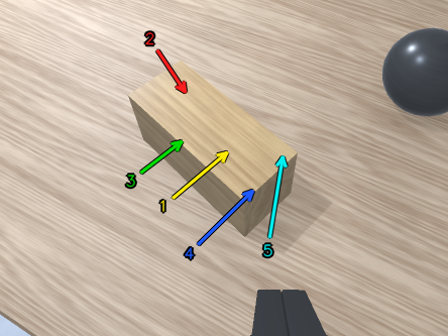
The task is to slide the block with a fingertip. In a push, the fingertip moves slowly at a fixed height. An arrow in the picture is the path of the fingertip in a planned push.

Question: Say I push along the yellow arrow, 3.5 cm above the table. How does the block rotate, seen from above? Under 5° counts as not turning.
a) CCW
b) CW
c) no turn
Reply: a
